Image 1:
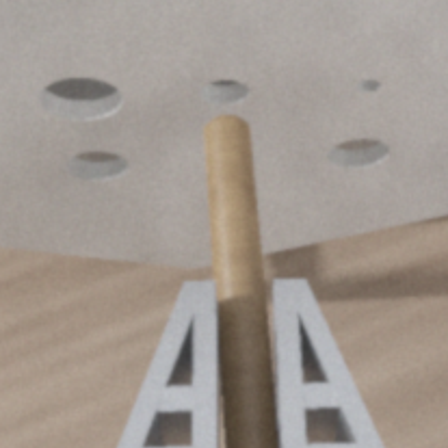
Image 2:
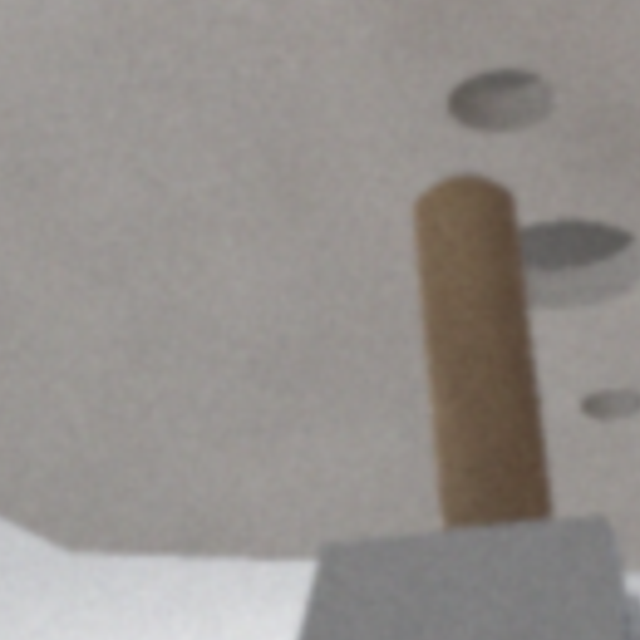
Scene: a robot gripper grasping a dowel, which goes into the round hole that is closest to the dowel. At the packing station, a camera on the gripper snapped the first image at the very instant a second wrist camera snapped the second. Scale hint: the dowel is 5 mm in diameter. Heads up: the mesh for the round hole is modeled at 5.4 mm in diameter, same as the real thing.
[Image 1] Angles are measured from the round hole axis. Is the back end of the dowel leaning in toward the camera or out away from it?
away
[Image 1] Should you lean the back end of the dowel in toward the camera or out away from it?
toward
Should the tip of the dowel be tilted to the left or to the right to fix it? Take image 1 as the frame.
The tip should be tilted to the right.
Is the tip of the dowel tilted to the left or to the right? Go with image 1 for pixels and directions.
The tip is tilted to the left.
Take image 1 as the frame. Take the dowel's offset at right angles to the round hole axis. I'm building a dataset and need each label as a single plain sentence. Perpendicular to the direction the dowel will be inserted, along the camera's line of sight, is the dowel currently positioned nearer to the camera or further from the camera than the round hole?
It is positioned nearer to the camera.
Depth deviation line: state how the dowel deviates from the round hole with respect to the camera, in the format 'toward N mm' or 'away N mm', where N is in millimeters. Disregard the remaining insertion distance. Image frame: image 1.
toward 2.2 mm
